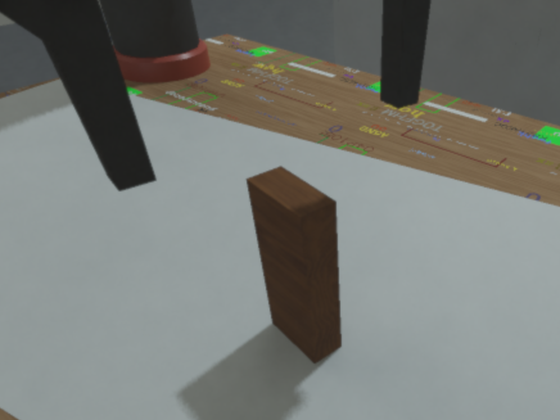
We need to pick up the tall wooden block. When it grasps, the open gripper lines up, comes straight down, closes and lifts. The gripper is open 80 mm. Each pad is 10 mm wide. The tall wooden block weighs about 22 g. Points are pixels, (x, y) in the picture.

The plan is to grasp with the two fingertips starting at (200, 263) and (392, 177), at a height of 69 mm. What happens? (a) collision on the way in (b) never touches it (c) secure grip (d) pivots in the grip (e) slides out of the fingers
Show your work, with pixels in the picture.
Way in: clear.
The fingers overlap it by 5 mm from their tips.
Width at the pads: 14 mm
Once gripped, the pads press on it head-on.
Weight: about 22 g
Center of mass: (299, 271), 10 mm horizontally from the middle of where it's gripped
The pads can hold that.
Answer: c
